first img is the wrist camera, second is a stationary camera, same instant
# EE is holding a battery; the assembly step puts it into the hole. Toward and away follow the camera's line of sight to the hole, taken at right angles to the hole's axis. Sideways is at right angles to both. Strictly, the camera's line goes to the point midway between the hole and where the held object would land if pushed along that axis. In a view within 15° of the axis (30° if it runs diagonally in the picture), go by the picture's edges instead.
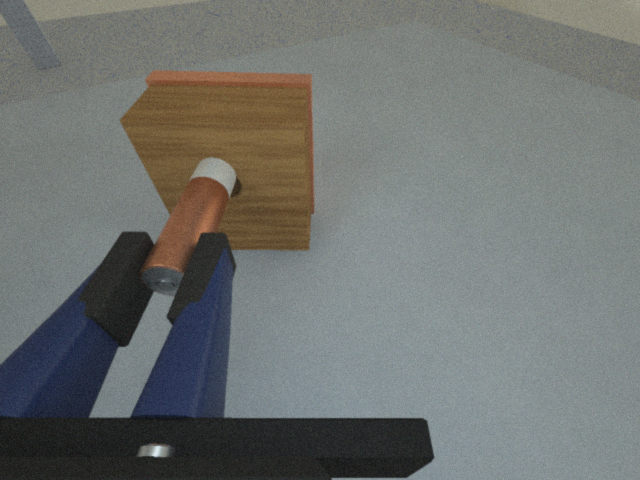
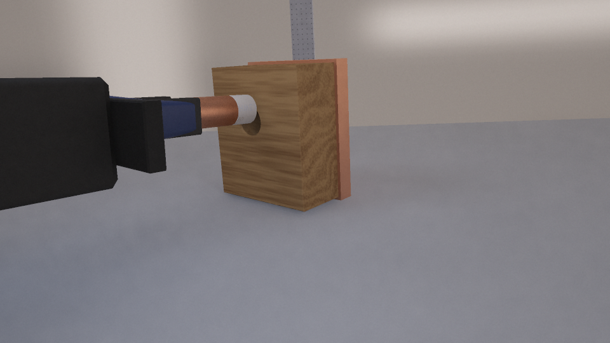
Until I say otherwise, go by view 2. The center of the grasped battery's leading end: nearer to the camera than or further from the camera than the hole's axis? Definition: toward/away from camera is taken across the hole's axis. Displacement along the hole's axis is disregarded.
nearer
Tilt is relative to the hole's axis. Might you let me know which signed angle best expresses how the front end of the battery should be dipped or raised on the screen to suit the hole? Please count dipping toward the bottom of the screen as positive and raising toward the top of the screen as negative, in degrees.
-3°
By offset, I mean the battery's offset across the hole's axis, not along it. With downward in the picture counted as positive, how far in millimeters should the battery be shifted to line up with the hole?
+6.2 mm
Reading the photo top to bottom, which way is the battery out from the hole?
Toward the top
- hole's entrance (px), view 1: (221, 185)
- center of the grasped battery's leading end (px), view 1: (217, 173)
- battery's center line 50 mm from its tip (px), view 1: (167, 282)
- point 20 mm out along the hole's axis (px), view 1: (208, 222)
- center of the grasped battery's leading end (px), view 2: (247, 108)
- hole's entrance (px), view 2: (249, 121)
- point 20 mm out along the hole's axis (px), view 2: (218, 127)
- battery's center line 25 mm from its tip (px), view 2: (206, 112)
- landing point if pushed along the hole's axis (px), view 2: (248, 108)
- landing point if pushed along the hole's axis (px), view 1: (217, 172)
